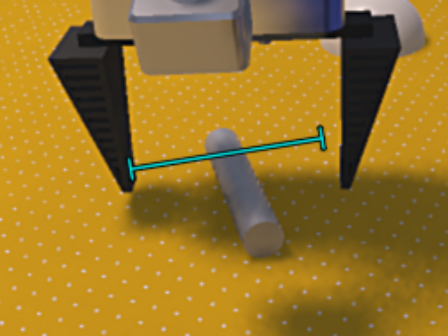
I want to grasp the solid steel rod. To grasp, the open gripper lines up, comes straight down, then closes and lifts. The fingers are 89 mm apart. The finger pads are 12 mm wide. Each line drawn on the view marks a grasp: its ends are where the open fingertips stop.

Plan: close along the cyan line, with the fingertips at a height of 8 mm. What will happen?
It's held firmly, and lifts cleanly.
